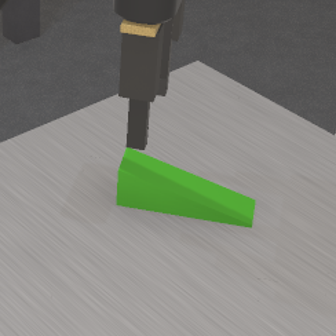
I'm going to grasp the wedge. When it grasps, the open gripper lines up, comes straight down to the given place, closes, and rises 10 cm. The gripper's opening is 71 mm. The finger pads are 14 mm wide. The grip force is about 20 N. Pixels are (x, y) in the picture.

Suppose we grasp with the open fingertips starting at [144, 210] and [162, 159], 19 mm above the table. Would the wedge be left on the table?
No.
